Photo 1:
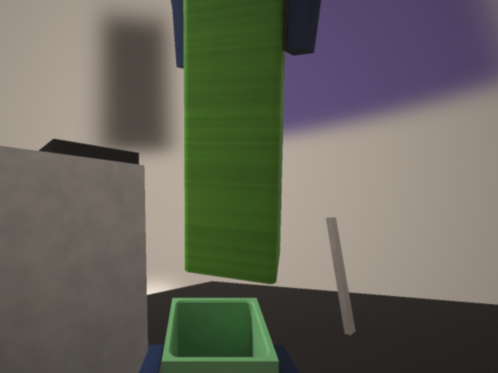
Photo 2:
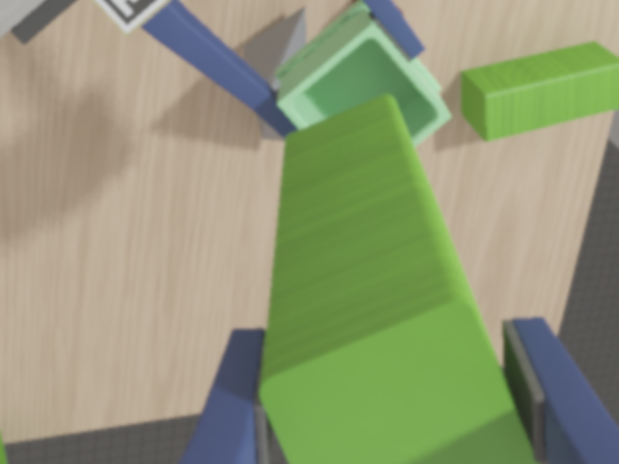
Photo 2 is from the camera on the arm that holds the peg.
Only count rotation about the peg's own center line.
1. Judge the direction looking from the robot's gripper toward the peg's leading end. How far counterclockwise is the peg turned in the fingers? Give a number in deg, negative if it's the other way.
20
